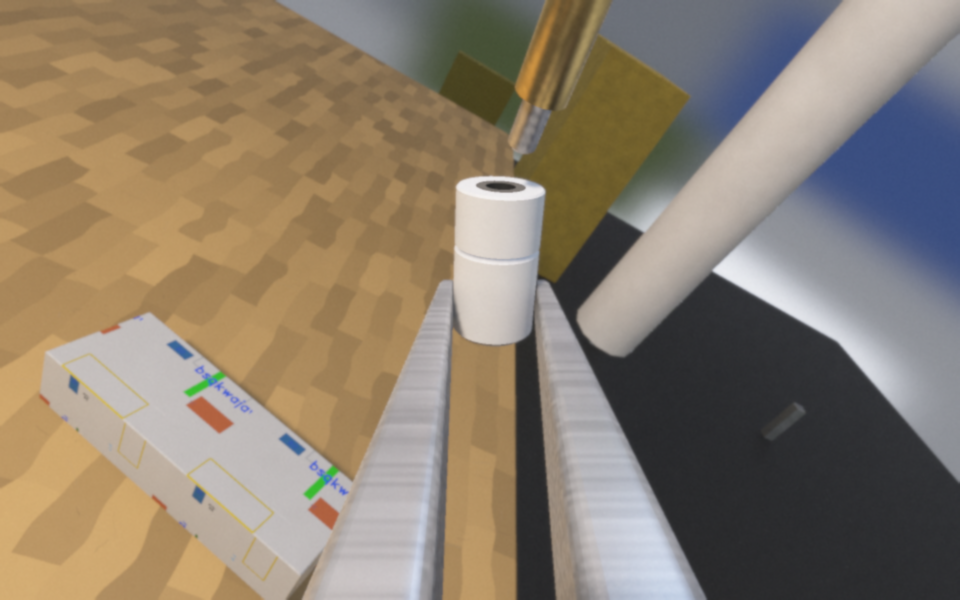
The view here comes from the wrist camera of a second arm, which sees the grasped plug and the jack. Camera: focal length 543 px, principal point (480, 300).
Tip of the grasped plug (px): (520, 147)
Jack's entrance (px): (500, 186)
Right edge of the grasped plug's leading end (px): (529, 150)
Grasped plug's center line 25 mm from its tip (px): (573, 13)
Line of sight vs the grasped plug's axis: 60°
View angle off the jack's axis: 76°
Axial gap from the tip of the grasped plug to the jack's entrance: 8.0 mm
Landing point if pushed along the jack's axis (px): (516, 189)
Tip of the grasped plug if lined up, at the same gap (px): (503, 145)

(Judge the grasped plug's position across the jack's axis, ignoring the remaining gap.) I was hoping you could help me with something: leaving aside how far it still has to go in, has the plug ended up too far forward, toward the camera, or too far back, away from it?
forward

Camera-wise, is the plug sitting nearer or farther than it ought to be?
nearer

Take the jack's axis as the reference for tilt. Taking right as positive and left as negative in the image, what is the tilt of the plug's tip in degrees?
-15°

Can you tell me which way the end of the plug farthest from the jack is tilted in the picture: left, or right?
Right

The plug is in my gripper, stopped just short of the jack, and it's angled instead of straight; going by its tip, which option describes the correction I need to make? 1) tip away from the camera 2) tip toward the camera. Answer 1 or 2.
2

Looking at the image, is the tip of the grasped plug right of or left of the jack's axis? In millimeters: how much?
Right, 3.2 mm
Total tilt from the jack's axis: 26°
